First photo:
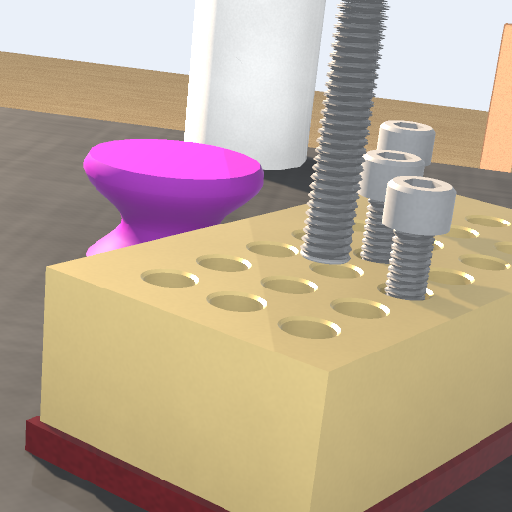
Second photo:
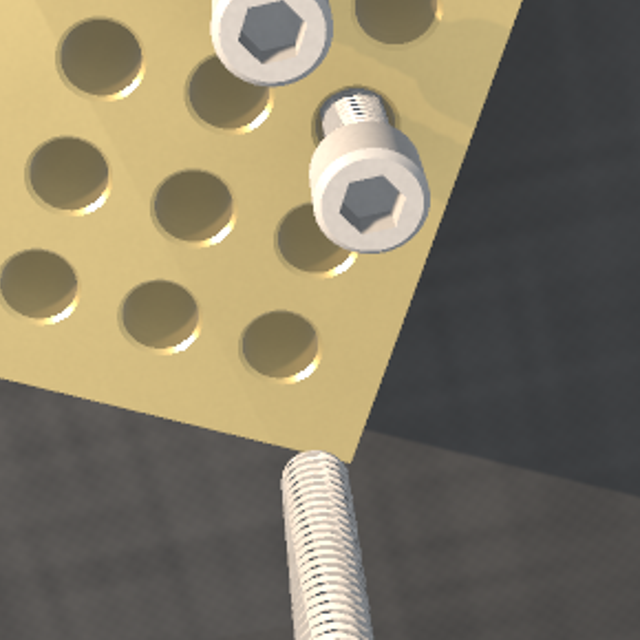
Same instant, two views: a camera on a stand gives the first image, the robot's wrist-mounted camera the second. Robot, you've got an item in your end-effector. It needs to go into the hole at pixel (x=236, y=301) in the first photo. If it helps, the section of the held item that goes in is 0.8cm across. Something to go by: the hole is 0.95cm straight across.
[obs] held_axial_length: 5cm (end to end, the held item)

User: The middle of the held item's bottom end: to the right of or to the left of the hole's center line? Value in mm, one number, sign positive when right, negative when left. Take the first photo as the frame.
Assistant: 13.5

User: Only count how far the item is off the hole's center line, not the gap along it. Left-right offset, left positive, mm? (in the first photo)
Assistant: -13.5 mm

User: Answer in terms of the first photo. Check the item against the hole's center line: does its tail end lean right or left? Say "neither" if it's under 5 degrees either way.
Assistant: neither

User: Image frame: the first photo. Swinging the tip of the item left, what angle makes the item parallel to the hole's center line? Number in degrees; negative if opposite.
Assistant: -1

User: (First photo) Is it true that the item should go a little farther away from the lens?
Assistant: Yes

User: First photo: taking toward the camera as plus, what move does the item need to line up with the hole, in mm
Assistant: -17.7 mm

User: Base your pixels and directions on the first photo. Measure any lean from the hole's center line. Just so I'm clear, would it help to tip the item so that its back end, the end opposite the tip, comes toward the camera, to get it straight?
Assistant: Yes
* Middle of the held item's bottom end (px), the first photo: (324, 257)
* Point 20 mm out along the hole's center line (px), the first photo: (247, 188)
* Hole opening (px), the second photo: (160, 317)
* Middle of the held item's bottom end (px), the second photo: (314, 477)
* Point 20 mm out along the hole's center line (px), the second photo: (152, 412)
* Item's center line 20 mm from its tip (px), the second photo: (328, 593)
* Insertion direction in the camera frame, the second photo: [0.00, -0.32, 0.95]
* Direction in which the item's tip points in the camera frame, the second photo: [-0.01, -0.29, 0.96]
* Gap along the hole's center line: 14.9 mm
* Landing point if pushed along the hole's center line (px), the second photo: (307, 403)
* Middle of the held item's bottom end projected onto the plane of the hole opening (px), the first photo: (313, 346)
